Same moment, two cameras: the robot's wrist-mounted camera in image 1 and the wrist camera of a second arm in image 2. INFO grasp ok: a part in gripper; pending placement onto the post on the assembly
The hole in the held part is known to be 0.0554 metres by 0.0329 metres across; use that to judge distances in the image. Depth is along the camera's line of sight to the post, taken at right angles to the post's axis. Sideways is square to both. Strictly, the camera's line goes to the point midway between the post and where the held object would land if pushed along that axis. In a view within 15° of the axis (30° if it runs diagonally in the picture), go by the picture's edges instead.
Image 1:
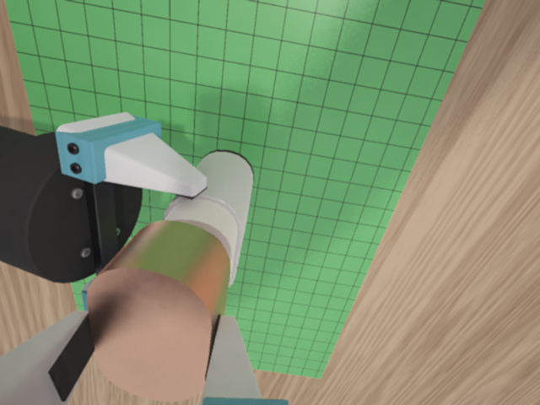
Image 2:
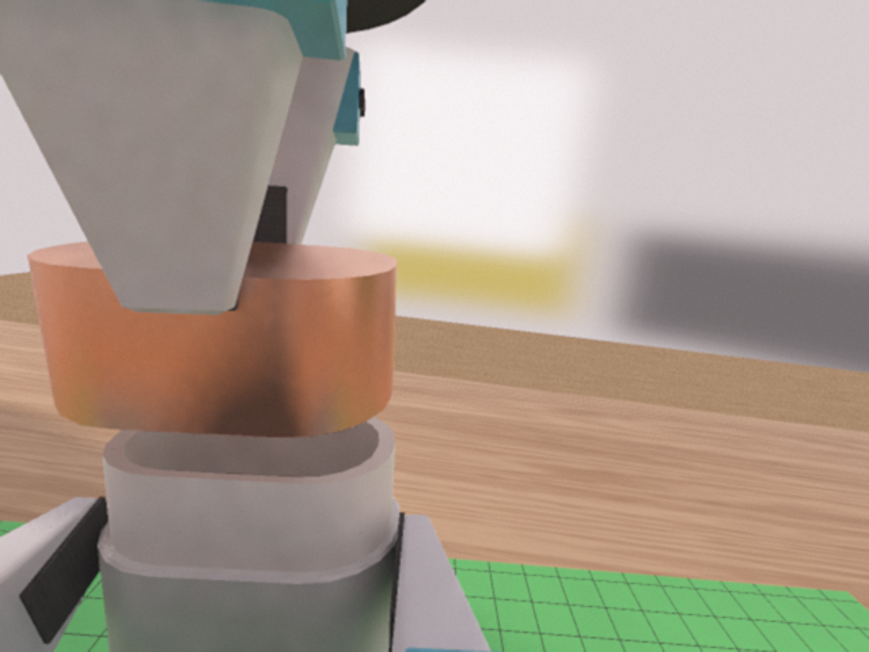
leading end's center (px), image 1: (180, 286)
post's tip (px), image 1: (190, 274)
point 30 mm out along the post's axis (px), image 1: (166, 334)
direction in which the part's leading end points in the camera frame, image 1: [0.10, -0.45, 0.89]
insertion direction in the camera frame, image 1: [0.04, -0.46, 0.89]
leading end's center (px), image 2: (238, 386)
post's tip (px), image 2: (259, 437)
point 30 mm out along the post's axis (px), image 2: (255, 290)
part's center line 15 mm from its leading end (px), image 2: (233, 312)
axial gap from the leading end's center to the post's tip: 11 mm
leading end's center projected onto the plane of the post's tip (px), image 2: (239, 439)
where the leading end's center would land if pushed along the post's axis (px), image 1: (188, 268)
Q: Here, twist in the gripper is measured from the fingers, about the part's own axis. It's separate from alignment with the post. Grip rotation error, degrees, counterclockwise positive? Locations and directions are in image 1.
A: -7°
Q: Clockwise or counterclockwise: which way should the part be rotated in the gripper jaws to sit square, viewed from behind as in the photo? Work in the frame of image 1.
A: Counterclockwise
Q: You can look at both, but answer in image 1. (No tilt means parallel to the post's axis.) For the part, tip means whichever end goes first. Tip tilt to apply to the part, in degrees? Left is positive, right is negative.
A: +4°
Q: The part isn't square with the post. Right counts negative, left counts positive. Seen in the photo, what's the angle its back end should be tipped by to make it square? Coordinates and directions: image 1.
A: -4°
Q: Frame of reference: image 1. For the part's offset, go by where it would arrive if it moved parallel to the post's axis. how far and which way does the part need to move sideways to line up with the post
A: 2 mm right
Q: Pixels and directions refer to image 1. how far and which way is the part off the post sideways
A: 2 mm left
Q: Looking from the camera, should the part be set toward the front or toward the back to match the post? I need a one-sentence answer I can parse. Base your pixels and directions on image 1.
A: It should be set toward the back.
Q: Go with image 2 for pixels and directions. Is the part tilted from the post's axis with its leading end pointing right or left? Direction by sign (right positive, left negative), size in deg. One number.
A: 1
